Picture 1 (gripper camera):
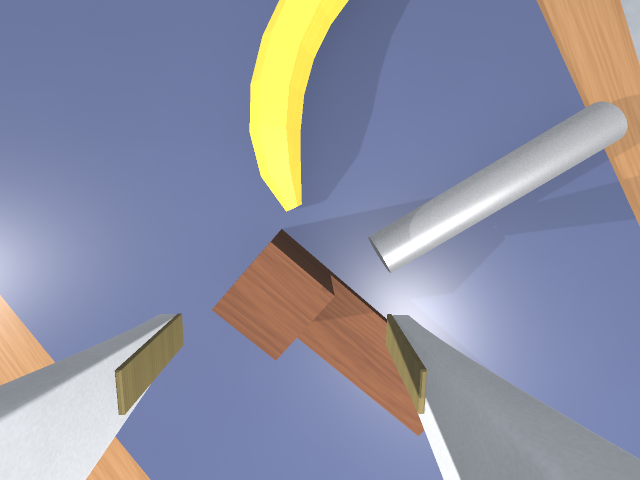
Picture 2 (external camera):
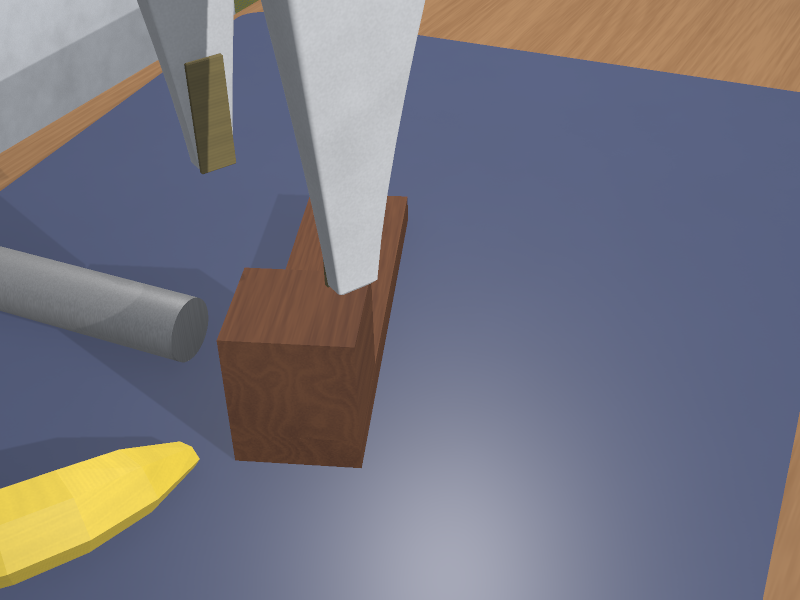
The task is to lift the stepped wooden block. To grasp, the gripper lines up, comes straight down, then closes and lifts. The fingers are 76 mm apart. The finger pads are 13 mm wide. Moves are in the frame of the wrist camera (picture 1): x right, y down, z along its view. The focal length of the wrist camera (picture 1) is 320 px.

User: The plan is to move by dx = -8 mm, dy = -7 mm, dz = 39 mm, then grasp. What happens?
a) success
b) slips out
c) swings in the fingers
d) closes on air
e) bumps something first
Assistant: a

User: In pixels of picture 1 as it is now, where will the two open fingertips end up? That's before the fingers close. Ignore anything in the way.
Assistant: (200, 292) and (353, 293)

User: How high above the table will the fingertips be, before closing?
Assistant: 38 mm
